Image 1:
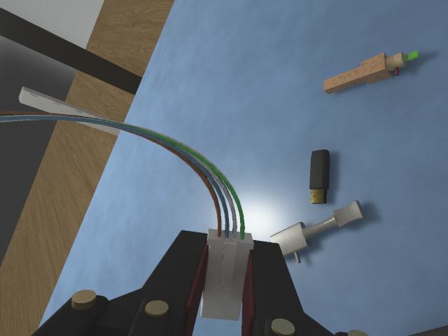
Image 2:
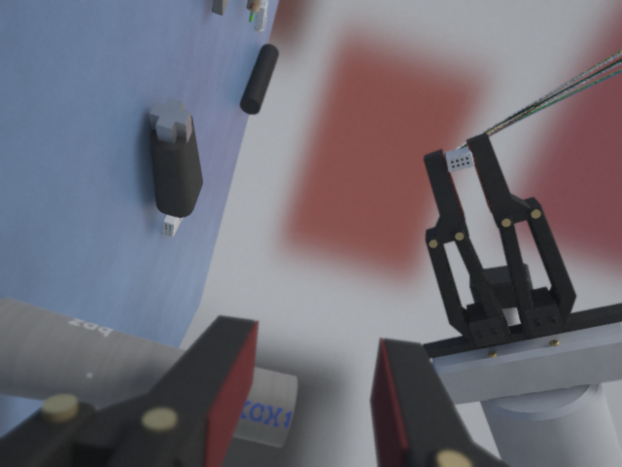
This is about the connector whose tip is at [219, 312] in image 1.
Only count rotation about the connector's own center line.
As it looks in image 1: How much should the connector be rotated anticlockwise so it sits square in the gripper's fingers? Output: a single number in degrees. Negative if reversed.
-6
